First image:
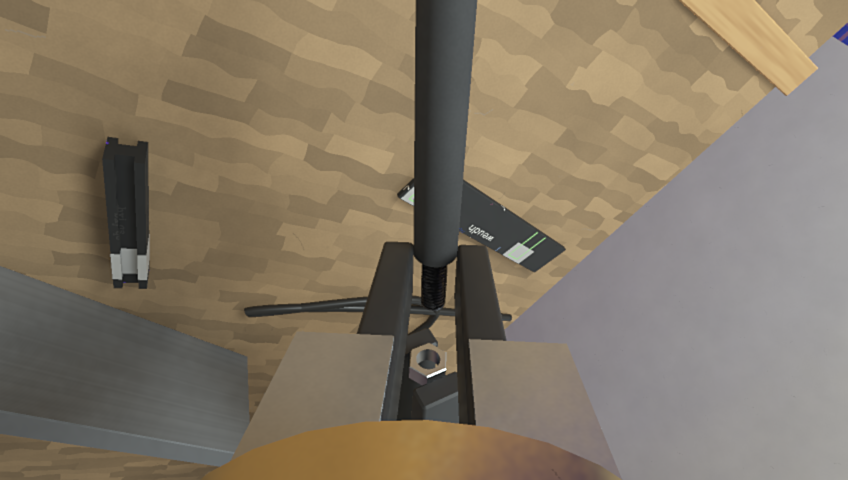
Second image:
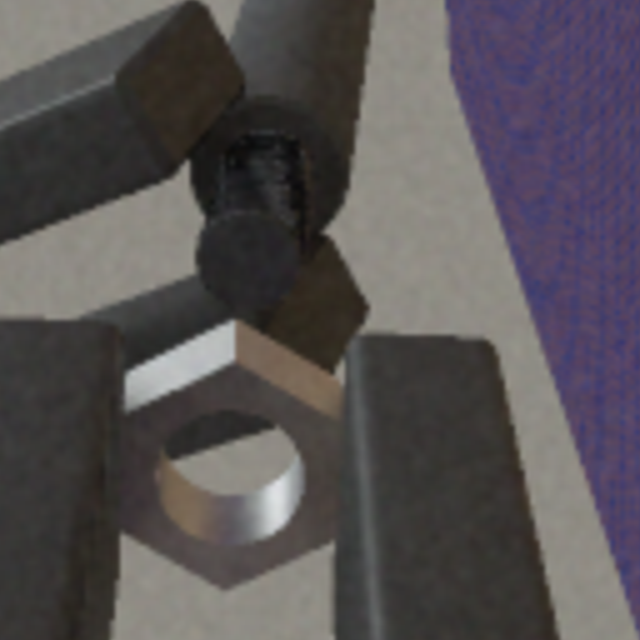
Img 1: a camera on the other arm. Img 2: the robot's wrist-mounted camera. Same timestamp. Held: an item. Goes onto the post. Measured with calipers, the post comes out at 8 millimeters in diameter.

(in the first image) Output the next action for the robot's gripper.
Tilt the item's tail end 4 degrees toward the viewer, pivoting on its leading end. Move the item 1 mm to the right and 1 mm toward the viewer. Then slide it straight on.
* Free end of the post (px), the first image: [433, 302]
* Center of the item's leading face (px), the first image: [428, 359]
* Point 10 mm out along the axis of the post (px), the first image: [432, 324]
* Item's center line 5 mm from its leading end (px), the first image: [427, 367]
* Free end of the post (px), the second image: [248, 261]
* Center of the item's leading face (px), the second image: [231, 430]
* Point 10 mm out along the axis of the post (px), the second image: [236, 312]
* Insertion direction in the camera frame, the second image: [0.11, -0.35, 0.93]
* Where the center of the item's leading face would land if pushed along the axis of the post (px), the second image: [267, 264]
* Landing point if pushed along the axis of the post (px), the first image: [430, 299]
